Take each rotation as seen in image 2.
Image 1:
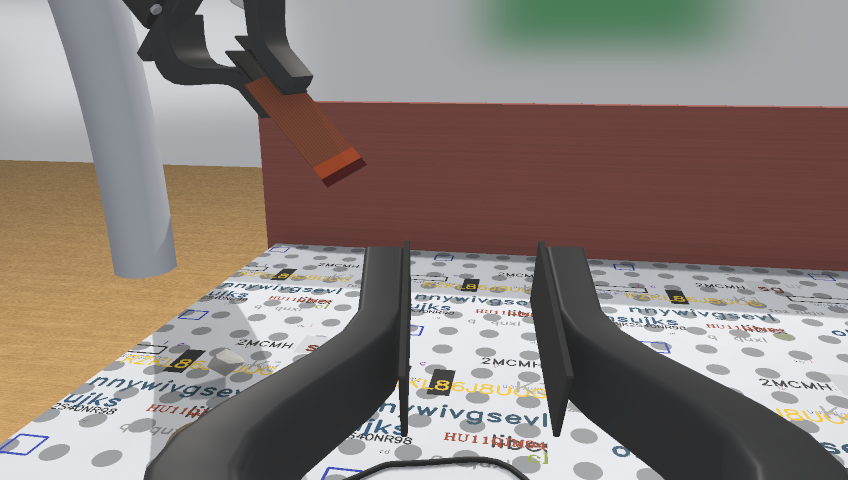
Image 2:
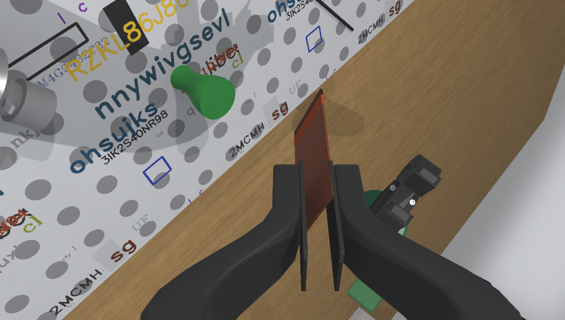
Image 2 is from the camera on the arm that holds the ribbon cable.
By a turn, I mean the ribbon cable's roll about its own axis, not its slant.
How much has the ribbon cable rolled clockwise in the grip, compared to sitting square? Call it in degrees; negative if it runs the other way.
26
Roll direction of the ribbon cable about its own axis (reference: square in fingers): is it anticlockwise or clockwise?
Clockwise
